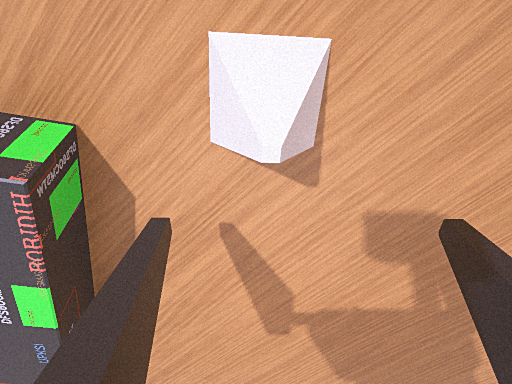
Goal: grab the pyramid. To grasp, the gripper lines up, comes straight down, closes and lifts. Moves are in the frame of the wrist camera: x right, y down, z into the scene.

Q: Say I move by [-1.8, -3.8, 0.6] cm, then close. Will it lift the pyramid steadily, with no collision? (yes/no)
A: yes

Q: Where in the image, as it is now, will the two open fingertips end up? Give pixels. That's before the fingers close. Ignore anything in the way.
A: [128, 126] and [388, 128]

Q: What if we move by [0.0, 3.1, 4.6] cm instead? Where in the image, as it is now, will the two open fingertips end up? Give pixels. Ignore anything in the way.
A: [191, 277] and [395, 278]
